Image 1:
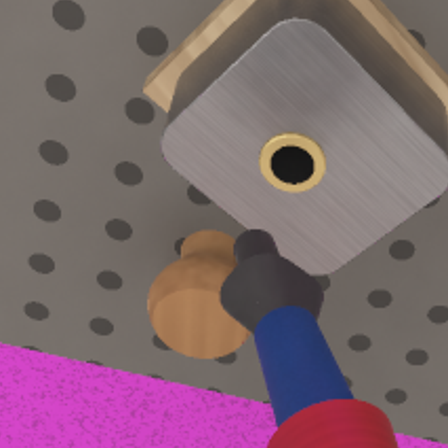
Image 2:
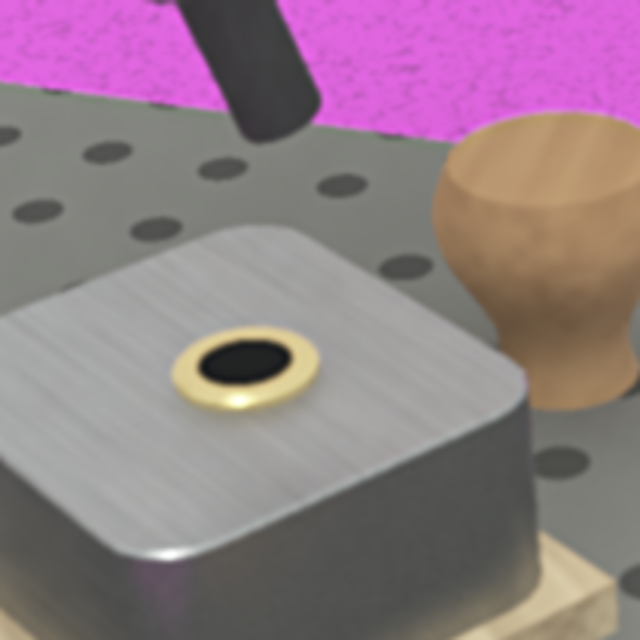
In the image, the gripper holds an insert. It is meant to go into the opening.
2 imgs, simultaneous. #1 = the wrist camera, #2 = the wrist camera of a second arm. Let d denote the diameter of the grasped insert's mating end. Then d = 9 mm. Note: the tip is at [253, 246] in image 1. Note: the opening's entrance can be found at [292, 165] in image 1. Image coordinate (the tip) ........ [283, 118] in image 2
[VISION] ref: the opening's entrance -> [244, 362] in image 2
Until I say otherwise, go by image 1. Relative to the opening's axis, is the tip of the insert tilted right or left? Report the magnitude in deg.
16 degrees left
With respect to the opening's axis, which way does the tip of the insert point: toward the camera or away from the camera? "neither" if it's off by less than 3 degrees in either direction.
Away
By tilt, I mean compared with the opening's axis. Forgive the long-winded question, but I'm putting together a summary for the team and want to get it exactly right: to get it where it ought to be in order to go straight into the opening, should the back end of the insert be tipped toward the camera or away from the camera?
Away
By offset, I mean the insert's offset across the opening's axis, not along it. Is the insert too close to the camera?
No.
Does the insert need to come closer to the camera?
Yes.
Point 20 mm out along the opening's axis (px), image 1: [286, 218]
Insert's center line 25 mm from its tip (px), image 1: [279, 316]
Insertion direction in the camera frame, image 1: [-0.01, -0.73, 0.68]
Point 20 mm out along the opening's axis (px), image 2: [217, 186]
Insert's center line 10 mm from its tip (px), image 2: [239, 30]
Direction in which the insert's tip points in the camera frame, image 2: [0.36, 0.68, 0.64]
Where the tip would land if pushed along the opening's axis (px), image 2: [314, 345]
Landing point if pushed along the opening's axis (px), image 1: [263, 176]
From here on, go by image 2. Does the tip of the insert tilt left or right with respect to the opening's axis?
Right
